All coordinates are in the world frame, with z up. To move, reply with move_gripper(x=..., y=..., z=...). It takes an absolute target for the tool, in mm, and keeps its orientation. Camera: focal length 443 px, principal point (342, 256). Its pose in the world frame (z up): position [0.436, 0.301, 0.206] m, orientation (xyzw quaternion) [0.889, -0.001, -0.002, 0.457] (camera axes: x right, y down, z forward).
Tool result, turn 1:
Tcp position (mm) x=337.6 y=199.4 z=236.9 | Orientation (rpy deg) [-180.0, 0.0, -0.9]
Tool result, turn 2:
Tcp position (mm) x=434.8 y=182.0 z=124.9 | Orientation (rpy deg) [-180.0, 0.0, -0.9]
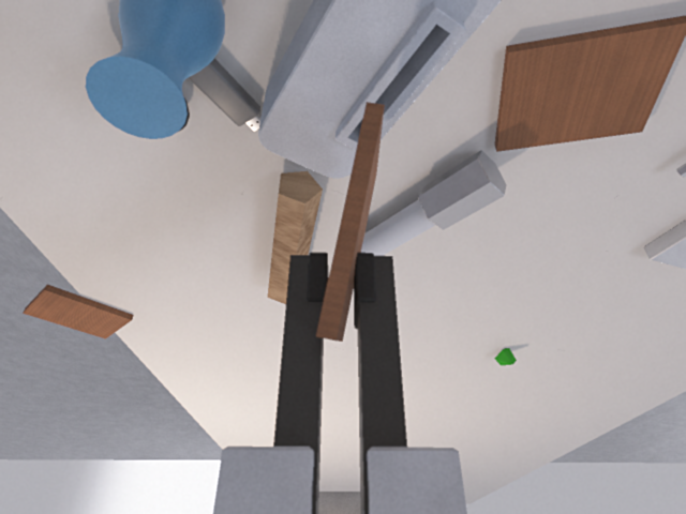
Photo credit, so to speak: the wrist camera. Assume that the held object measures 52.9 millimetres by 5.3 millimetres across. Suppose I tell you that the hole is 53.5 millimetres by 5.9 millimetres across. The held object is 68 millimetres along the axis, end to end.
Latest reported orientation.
[-180.0, 0.0, -0.9]

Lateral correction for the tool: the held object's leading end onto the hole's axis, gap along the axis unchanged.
move_gripper(x=443.0, y=187.0, z=124.9)

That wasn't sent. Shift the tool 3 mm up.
move_gripper(x=434.8, y=182.0, z=127.9)
